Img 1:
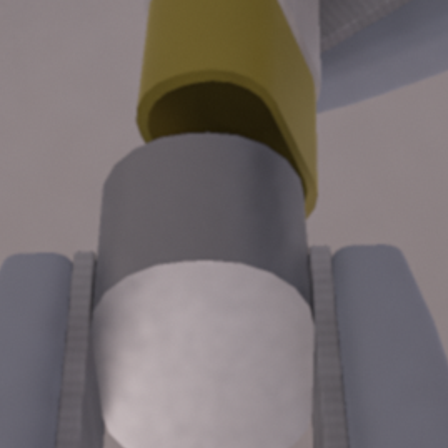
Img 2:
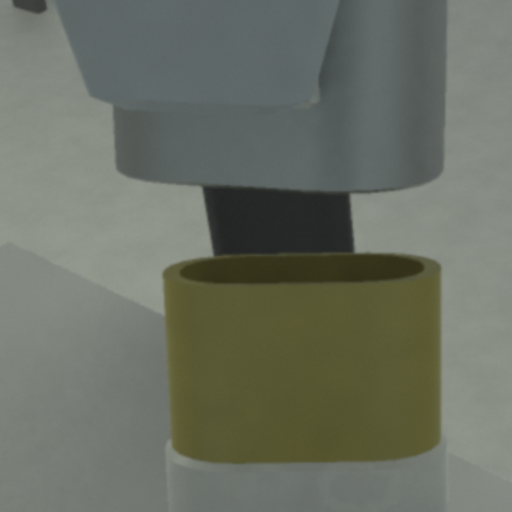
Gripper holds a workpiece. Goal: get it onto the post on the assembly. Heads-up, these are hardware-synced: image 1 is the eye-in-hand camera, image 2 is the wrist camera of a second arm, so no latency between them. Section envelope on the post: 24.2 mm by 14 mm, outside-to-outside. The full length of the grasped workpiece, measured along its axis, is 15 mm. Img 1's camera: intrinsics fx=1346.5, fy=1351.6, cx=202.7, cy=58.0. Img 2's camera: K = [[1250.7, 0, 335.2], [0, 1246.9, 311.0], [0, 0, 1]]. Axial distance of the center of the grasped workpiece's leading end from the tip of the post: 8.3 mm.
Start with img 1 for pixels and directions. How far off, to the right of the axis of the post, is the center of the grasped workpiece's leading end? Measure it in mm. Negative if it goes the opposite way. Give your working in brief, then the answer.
Leading end at (204, 242), post at (228, 159)
Gap along the axis ≈ 8.3 mm
Pushed straight on, it lands at (208, 178)
Its miss has a component of 19.1 px to the left
Scale that way ≈ 10.06 px/mm
Offset = 19.1 / 10.06 = 1.9 mm
Answer: -1.9

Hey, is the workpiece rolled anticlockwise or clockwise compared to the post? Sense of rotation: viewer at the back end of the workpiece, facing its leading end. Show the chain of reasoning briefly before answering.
Across its leading end, its midline runs from (106, 245) to (303, 240)
Matched to the post, that would run from (115, 266) to (297, 217)
So it's rolled about 19° clockwise
Answer: Clockwise

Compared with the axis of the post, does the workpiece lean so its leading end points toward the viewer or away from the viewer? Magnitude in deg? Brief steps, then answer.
If it were straight, the workpiece would be seen about 50° from end-on
It's seen about 48° from end-on
Its back end leans 50 - 48 = 2° toward the viewer, so its leading end points away from the viewer
Answer: Away, 2°

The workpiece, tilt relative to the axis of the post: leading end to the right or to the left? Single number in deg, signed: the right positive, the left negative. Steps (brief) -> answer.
Leading end at (204, 242)
10 mm back along its center line: (204, 326)
If it were straight, that would be at (199, 328)
The difference has a component of 5.0 px to the right
At about 11.11 px/mm, that's 5.0 / 11.11 = 0.5 mm
Its back end leans asin(0.5 / 10) = 3° that way, so its leading end points to the left
Answer: -3

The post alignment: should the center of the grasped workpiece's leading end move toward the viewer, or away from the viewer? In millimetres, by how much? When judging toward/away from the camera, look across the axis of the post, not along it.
Toward, 3.0 mm

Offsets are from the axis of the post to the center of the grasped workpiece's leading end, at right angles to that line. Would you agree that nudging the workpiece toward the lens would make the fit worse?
No
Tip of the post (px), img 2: (302, 268)
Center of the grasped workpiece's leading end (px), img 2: (278, 170)
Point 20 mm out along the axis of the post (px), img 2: (296, 34)
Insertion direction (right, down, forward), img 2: [0.02, 0.97, 0.23]
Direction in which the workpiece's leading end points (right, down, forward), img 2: [0.00, 0.96, 0.28]
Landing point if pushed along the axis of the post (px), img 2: (281, 262)
